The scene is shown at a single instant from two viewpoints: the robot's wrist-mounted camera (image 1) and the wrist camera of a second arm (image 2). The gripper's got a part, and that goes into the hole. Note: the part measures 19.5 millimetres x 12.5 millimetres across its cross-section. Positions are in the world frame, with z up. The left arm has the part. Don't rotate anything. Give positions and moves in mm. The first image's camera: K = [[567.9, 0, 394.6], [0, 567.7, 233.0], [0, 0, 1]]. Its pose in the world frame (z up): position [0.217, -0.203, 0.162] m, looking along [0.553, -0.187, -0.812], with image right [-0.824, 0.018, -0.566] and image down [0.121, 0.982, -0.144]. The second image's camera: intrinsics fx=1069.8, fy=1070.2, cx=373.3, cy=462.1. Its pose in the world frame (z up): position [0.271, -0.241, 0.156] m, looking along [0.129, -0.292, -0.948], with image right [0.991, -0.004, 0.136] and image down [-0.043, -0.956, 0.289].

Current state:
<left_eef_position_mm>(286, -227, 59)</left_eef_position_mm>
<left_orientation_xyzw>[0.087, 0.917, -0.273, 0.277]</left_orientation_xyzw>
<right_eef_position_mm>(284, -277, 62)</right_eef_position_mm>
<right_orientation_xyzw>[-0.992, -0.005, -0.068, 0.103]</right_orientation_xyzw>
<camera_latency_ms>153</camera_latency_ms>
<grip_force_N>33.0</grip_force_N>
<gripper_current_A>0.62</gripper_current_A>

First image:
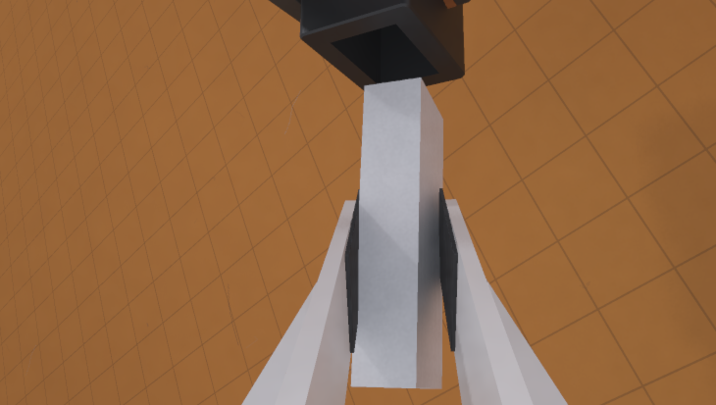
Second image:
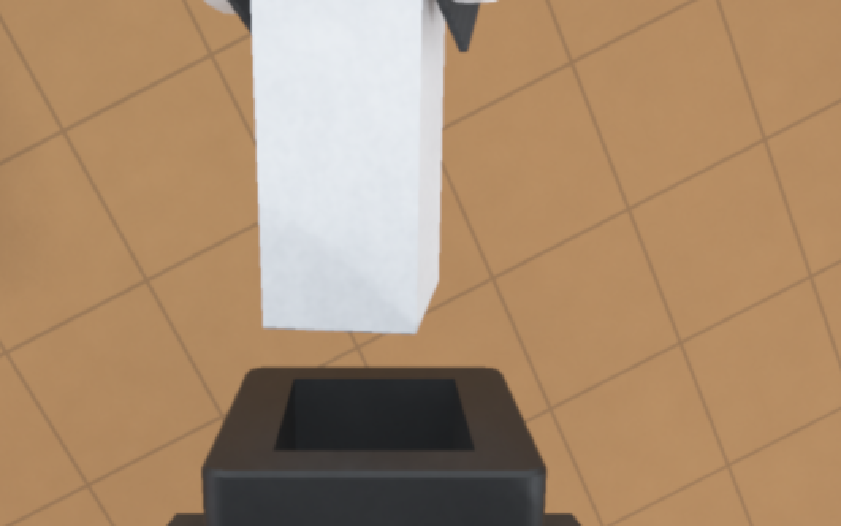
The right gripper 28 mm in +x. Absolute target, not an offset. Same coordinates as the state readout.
(312, -277, 62)
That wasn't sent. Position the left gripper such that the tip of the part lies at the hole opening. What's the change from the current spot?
(1, -8, 6)
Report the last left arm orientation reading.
[0.087, 0.917, -0.273, 0.277]
